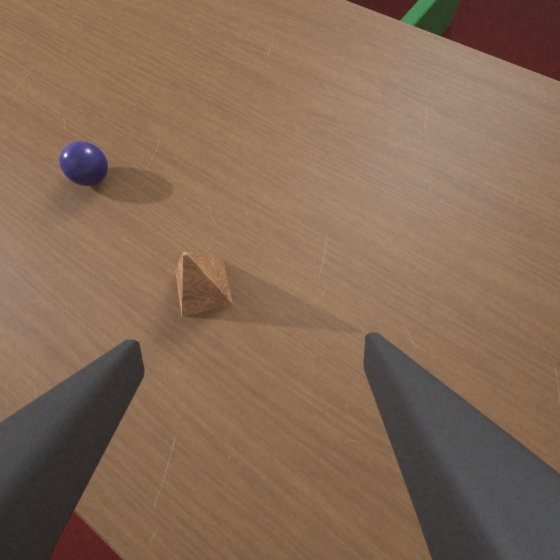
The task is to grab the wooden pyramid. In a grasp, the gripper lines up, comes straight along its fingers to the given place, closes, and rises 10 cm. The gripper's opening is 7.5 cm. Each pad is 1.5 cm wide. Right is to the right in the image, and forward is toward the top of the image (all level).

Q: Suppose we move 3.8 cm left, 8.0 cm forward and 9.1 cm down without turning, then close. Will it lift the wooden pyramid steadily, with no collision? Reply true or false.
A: true

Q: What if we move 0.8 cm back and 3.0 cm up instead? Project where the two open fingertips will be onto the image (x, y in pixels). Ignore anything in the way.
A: (93, 365) and (391, 357)

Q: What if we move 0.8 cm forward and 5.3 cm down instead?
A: (185, 362) and (340, 358)
